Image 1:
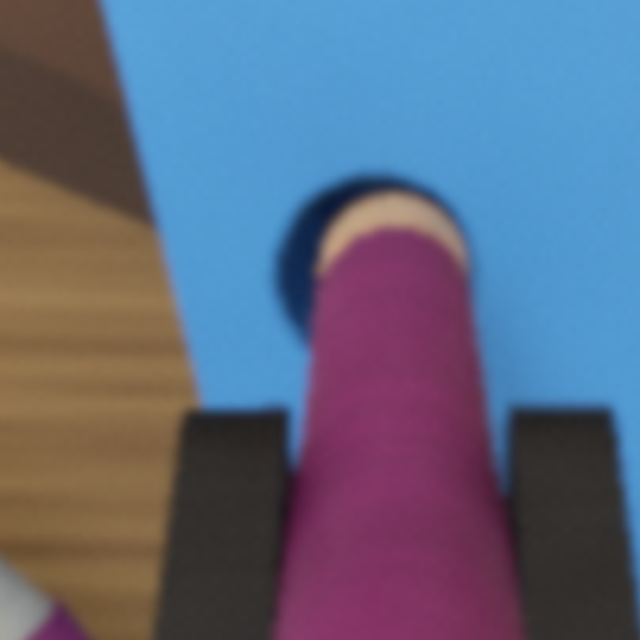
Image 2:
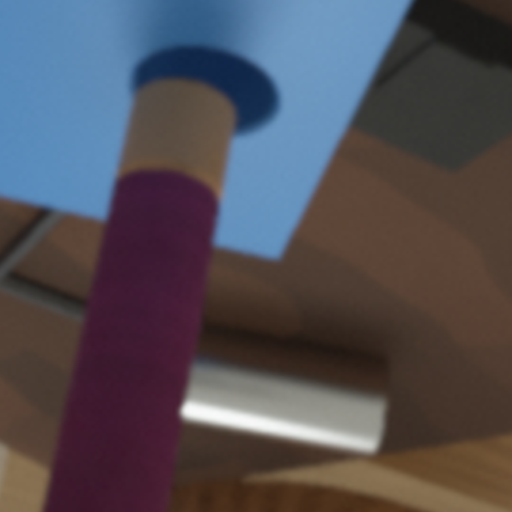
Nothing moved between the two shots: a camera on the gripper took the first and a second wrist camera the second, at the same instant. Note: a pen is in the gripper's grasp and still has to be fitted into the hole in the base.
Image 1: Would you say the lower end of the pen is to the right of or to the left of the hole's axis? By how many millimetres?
1.3 mm right
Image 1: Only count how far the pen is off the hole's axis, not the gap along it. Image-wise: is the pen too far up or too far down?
Too far up
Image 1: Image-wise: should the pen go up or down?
Down
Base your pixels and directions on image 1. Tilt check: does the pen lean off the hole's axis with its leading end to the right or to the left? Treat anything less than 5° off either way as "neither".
neither
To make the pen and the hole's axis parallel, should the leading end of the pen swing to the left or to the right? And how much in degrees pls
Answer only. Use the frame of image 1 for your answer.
0°
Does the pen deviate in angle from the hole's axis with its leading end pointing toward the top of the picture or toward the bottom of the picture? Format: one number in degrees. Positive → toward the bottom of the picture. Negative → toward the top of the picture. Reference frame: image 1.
0
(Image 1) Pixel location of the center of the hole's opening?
(375, 275)
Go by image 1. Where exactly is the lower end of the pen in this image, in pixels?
(394, 264)
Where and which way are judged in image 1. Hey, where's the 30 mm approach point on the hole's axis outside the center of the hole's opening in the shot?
(371, 389)
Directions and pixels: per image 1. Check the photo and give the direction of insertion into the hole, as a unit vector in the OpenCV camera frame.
[-0.01, -0.02, 1.00]
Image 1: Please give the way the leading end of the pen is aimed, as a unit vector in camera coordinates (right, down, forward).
[-0.02, -0.02, 1.00]
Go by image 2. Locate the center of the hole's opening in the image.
(203, 94)
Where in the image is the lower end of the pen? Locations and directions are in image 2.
(185, 103)
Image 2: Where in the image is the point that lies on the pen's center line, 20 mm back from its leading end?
(149, 282)
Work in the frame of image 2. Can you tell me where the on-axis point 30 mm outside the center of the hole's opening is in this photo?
(151, 371)
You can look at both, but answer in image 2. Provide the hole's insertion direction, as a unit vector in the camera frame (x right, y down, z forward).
[0.19, -0.86, 0.47]
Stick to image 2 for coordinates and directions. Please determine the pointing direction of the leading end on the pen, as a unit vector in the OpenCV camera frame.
[0.19, -0.86, 0.47]
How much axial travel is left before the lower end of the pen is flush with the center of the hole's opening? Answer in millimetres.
1.1 mm
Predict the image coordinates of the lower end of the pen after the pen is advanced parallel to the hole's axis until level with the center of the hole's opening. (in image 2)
(186, 94)
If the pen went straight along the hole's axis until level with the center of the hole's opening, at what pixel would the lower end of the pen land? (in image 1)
(394, 260)
